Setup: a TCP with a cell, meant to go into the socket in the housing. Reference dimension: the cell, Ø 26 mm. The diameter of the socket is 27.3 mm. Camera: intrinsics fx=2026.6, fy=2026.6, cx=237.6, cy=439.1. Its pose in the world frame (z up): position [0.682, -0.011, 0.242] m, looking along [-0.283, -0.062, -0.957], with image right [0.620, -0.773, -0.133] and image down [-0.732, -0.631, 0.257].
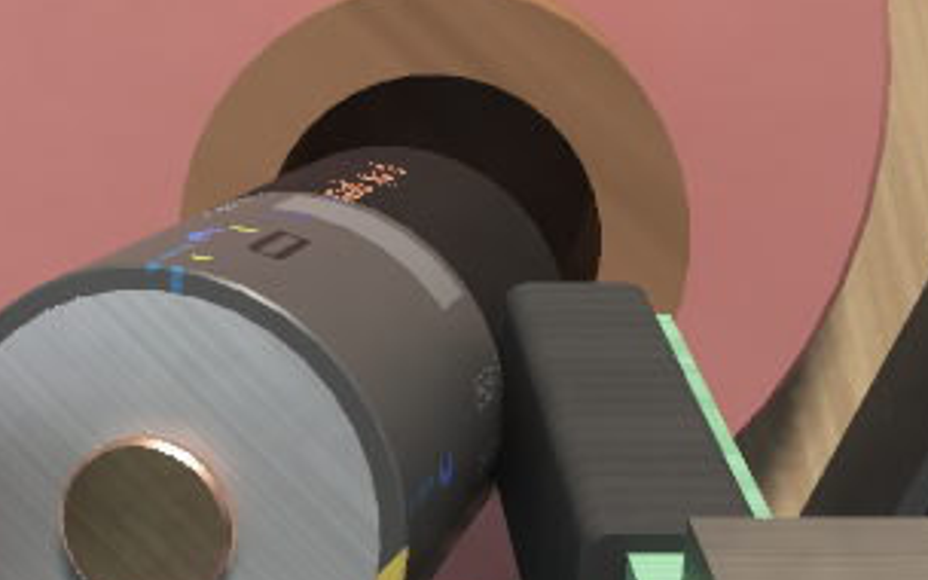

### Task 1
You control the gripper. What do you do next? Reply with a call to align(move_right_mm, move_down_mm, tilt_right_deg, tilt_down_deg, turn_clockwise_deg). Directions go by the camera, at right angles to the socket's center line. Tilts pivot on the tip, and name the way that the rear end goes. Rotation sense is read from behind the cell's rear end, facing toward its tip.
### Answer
align(2.0, -2.8, 10, 0, 0)

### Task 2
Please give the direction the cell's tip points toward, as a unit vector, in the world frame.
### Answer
[0.11, -0.14, -0.98]

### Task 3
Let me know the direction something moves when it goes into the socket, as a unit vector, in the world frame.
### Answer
[0.00, 0.00, -1.00]

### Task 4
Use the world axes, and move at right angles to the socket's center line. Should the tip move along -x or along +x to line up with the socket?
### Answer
+x

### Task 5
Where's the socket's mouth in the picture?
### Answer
(430, 244)

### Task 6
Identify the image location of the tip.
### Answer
(390, 325)

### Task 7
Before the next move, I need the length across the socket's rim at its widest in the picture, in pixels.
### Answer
338

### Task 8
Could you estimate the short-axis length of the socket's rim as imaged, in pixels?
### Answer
332

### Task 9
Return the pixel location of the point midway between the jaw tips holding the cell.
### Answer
(238, 386)

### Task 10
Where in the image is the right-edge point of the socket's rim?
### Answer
(601, 248)

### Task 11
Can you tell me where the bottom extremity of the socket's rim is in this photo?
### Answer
(426, 408)

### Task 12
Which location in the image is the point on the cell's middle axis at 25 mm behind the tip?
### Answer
(293, 405)

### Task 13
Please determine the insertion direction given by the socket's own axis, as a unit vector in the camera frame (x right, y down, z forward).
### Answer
[0.13, -0.26, 0.96]

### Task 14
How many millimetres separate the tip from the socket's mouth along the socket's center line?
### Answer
Hard to tell when looking along the axis: roughly 5 to 23 mm. A side view would help.

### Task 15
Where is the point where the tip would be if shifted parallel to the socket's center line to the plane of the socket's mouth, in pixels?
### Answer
(404, 278)

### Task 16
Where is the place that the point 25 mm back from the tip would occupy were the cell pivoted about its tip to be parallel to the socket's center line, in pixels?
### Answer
(365, 408)
